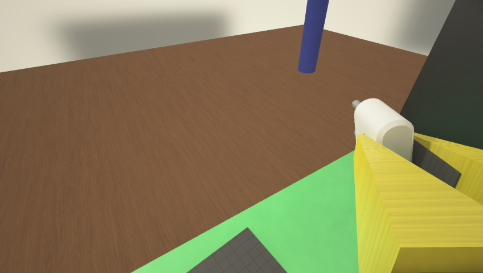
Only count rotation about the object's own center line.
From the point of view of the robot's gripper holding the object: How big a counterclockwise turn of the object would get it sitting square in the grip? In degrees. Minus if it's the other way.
-13
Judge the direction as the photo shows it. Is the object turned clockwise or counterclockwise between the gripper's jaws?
counterclockwise
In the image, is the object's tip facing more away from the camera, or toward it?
away
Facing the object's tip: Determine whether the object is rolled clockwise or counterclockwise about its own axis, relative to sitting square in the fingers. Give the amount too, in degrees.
clockwise, 13°
